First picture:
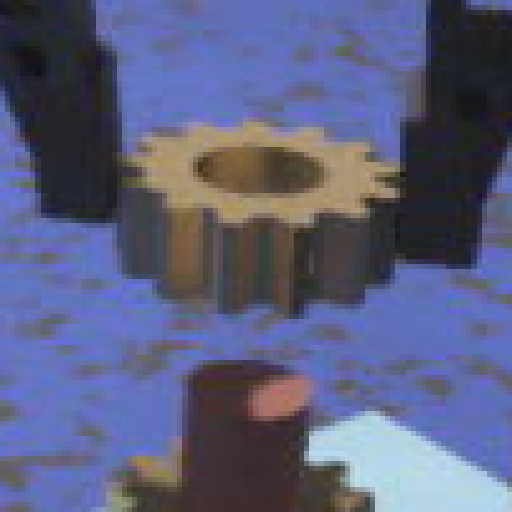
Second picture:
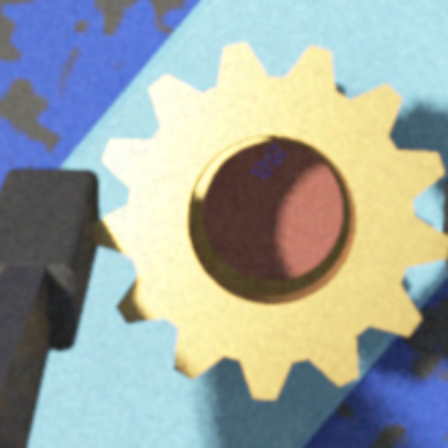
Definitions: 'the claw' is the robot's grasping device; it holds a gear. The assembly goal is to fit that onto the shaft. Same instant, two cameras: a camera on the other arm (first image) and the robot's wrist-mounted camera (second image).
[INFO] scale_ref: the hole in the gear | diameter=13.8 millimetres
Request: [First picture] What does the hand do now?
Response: It's lined up and straight, so guide it straight on.
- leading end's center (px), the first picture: (255, 257)
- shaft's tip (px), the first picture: (248, 387)
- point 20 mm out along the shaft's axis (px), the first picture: (257, 211)
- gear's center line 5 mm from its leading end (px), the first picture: (257, 212)
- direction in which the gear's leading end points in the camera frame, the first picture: [-0.03, 0.93, 0.36]
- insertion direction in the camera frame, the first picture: [-0.03, 0.93, 0.36]
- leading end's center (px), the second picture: (271, 216)
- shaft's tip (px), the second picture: (272, 210)
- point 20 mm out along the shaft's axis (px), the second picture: (271, 217)
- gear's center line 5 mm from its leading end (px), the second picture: (271, 218)
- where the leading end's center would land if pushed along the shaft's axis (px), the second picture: (271, 211)
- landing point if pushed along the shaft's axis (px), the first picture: (247, 388)
